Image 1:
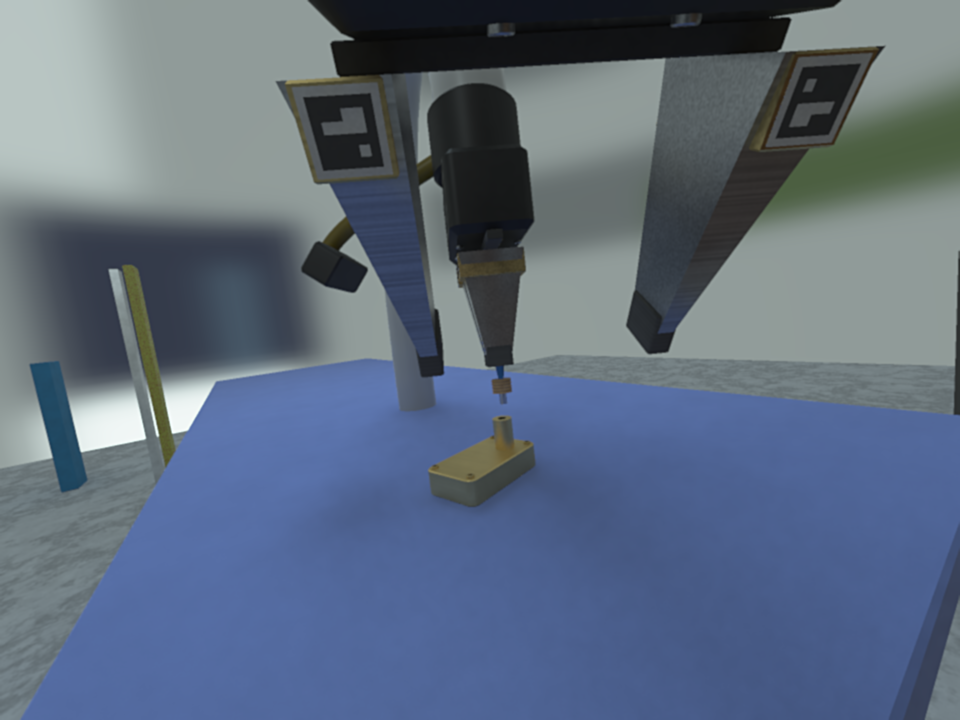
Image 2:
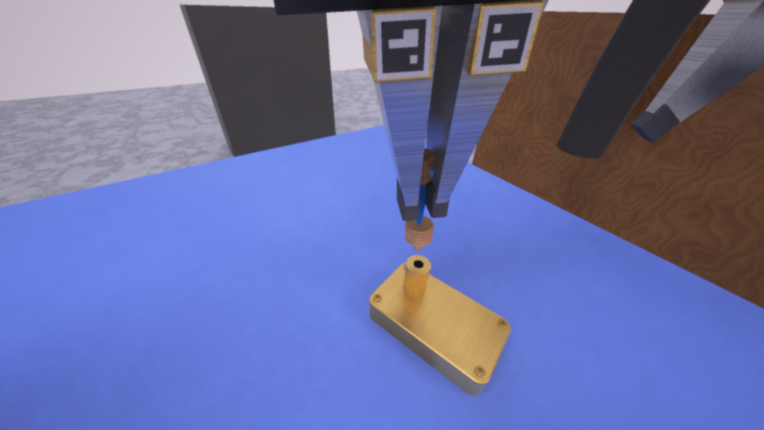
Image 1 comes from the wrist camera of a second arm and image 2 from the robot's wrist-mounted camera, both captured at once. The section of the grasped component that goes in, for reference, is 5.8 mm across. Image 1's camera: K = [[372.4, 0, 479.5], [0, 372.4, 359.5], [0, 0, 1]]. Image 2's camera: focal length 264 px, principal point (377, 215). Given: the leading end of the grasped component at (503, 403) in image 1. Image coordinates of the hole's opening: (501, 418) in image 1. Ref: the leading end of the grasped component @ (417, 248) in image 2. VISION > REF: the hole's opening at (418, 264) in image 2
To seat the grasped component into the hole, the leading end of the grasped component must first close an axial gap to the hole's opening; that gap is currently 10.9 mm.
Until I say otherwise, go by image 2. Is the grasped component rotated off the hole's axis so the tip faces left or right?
right
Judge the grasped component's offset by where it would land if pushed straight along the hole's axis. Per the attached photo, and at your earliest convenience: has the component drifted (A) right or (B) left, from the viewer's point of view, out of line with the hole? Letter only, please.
B
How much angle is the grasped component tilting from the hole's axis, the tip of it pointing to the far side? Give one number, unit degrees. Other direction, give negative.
0.9
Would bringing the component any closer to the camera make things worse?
No
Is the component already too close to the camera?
No
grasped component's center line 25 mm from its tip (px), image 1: (500, 371)
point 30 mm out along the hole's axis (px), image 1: (497, 379)
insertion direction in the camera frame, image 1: [0.11, 0.99, 0.11]
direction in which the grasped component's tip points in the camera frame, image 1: [0.11, 0.99, 0.04]
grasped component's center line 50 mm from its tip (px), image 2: (422, 173)
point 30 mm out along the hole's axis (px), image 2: (425, 226)
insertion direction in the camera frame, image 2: [-0.02, 0.79, 0.61]
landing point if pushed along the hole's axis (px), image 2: (415, 260)
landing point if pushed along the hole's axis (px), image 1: (505, 417)
